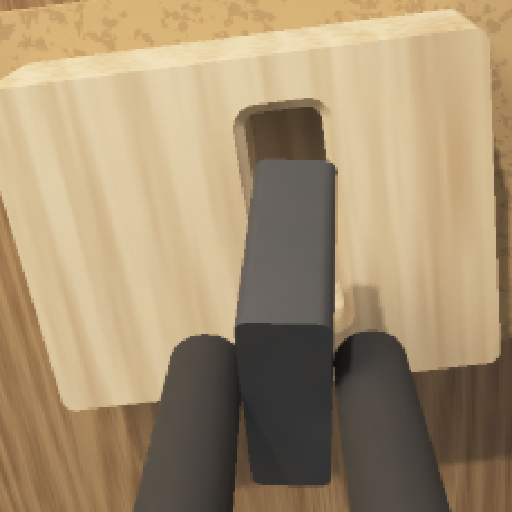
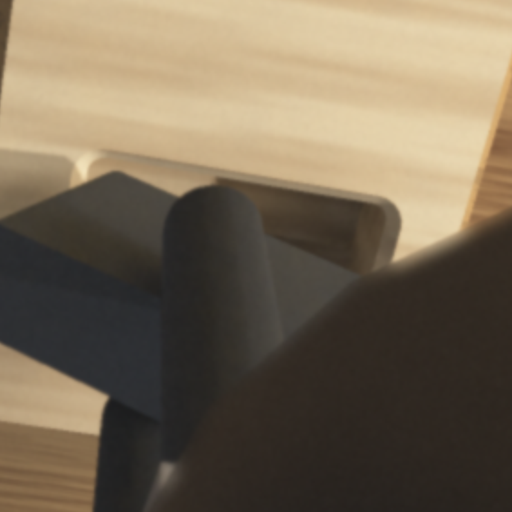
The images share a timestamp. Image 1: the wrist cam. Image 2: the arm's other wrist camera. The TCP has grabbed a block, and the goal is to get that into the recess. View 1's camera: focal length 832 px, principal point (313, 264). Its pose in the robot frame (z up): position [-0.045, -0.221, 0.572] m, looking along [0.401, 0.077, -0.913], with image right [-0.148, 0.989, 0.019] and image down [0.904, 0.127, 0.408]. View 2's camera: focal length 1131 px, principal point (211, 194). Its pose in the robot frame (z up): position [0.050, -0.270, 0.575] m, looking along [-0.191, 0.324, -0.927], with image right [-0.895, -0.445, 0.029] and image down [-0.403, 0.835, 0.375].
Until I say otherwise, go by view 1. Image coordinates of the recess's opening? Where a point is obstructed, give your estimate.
(297, 225)
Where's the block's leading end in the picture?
(298, 254)
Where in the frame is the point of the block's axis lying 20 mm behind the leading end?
(292, 342)
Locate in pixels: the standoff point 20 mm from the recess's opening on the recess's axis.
(297, 268)
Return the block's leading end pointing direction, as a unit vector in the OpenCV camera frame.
[0.04, -0.73, 0.69]
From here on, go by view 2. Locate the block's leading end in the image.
(233, 271)
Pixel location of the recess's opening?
(232, 231)
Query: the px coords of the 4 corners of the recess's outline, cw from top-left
(88, 159), (392, 211), (368, 298), (73, 251)
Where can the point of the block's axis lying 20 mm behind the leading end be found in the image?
(183, 313)
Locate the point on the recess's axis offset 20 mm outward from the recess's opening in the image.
(239, 292)
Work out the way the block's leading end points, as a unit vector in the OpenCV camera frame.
[0.32, -0.19, 0.93]
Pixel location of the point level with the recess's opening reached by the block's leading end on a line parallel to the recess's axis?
(229, 231)
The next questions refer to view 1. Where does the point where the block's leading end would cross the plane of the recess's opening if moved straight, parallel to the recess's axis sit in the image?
(298, 227)
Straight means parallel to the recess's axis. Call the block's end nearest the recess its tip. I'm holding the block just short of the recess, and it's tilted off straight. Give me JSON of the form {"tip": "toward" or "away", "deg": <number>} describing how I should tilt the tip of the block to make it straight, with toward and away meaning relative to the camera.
{"tip": "away", "deg": 23}
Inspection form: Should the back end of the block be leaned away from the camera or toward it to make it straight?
The back end should be leaned 23° toward the camera.
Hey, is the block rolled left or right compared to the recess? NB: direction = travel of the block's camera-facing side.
Right
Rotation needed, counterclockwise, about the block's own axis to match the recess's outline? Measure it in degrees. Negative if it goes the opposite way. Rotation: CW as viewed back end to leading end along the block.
7
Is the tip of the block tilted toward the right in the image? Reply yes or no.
yes
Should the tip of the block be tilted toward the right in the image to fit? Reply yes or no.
no
